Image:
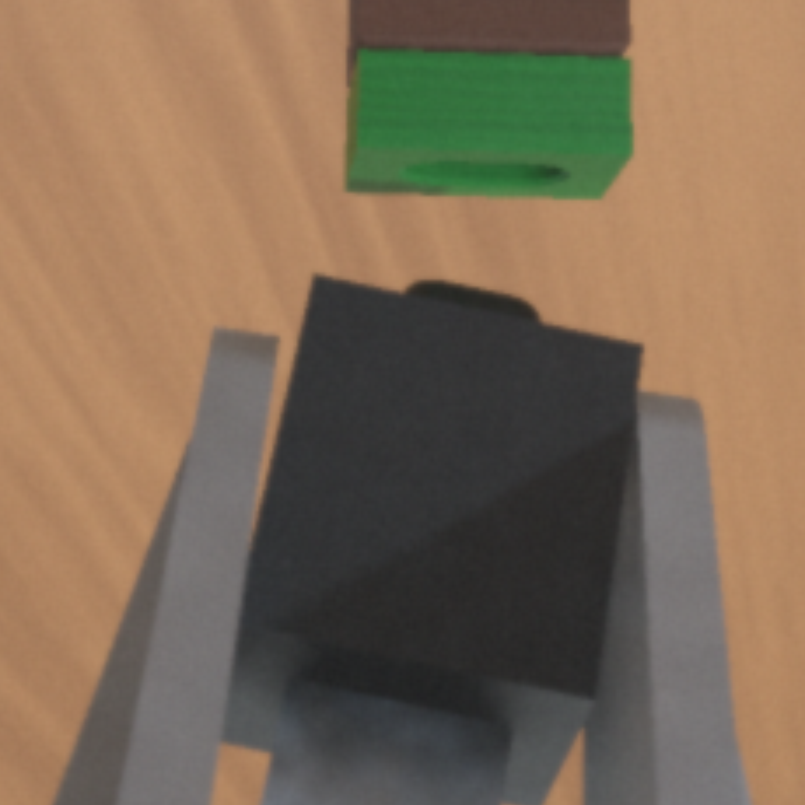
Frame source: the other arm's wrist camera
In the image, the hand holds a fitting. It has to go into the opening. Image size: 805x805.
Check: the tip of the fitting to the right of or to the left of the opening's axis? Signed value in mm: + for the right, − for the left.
-0.9
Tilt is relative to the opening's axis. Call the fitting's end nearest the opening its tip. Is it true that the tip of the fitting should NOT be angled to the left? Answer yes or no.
no
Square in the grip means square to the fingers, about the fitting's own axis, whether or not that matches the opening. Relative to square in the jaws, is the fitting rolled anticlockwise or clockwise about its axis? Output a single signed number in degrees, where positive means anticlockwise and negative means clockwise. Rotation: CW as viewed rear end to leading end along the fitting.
+0.4
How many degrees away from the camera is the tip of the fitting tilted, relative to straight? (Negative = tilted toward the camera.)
19.4°
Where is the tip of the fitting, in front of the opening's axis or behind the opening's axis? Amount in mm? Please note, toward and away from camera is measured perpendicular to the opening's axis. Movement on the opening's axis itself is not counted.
0.6 mm in front
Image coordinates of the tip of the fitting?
(472, 305)
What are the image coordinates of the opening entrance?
(484, 174)
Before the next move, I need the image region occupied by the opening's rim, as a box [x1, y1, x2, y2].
[404, 162, 564, 186]
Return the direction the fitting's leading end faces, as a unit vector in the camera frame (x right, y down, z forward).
[0.17, -0.78, 0.60]
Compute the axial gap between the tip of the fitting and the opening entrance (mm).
10.1
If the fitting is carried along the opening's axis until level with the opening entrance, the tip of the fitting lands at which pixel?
(472, 173)
